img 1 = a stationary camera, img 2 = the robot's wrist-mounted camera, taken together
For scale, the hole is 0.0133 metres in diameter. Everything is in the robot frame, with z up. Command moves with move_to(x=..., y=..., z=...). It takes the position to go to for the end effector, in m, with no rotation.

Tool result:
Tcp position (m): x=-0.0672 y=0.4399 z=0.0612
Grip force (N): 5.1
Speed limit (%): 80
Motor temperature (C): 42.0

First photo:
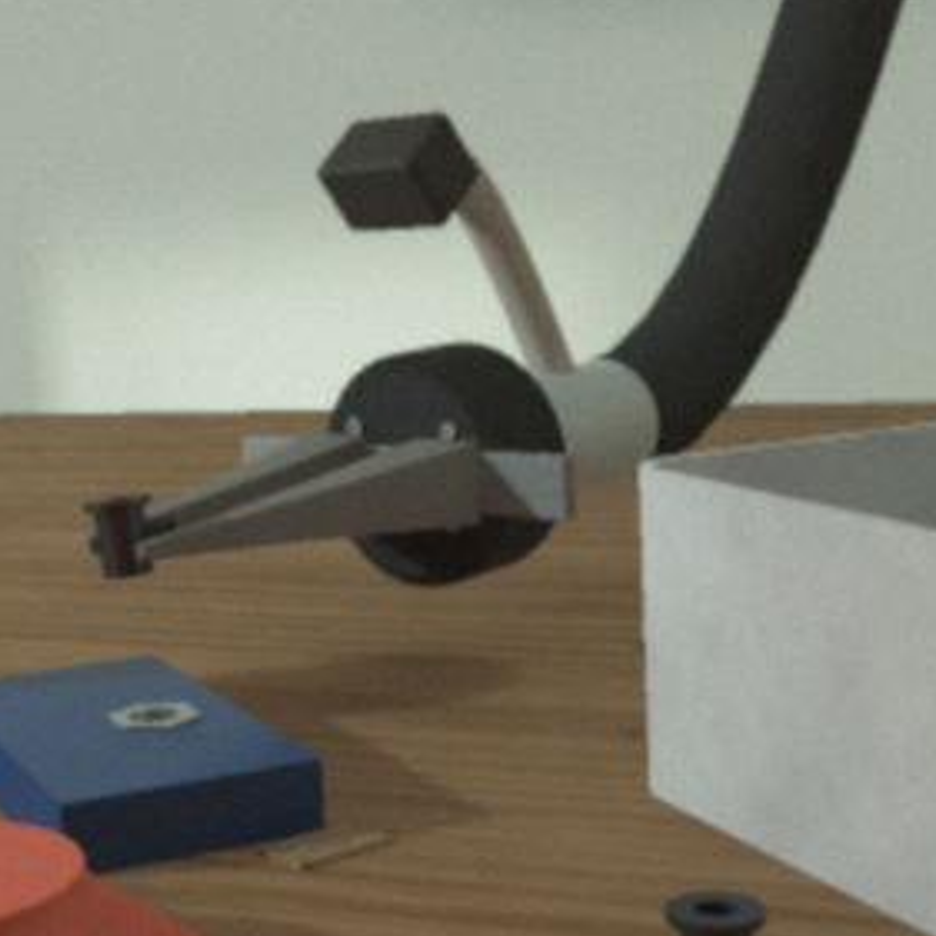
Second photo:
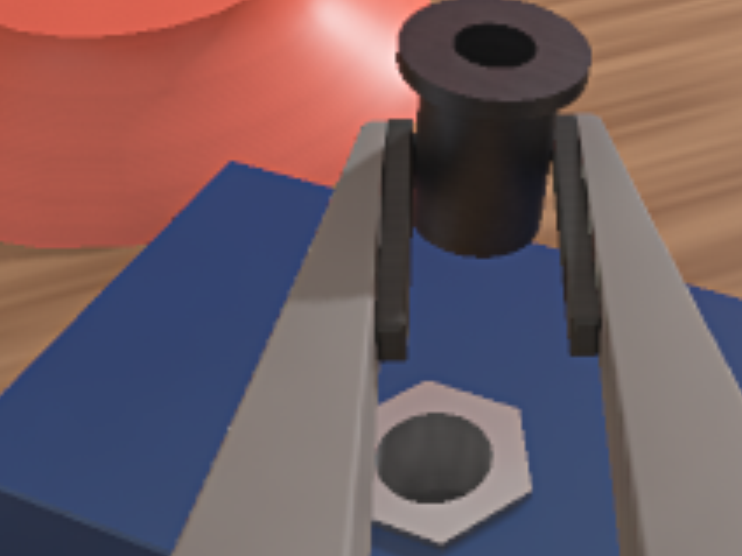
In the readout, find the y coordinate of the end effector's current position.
0.4399

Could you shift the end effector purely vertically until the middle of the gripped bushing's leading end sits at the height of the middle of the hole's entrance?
move_to(x=-0.0672, y=0.4399, z=0.0261)
